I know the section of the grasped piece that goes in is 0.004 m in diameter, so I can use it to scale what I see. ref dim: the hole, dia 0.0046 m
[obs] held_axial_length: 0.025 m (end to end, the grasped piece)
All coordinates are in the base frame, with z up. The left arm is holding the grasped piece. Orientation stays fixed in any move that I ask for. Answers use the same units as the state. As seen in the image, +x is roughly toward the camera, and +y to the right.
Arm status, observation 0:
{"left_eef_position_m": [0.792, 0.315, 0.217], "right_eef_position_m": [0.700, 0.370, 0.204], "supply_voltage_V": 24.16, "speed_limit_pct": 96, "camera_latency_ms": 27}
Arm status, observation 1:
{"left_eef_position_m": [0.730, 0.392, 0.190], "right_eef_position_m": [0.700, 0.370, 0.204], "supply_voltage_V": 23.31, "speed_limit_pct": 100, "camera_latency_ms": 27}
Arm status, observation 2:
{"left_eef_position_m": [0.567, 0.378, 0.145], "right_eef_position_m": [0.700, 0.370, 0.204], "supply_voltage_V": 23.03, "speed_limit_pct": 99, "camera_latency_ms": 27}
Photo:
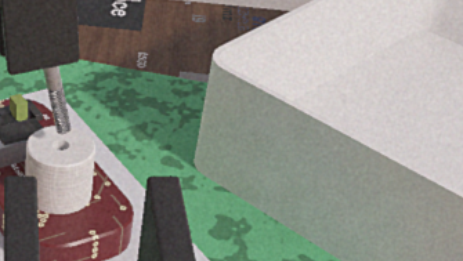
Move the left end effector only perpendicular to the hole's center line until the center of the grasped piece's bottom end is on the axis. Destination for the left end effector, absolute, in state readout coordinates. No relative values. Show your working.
Now at [0.567, 0.378, 0.145]
Move by [-0.002, 0.000, 0.000]
x: 0.567 - 0.002 = 0.565
y: 0.378 + 0.000 = 0.378
z: 0.145 + 0.000 = 0.145
=> [0.565, 0.378, 0.145]
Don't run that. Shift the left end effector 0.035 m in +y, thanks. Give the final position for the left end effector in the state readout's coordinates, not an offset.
[0.567, 0.413, 0.145]
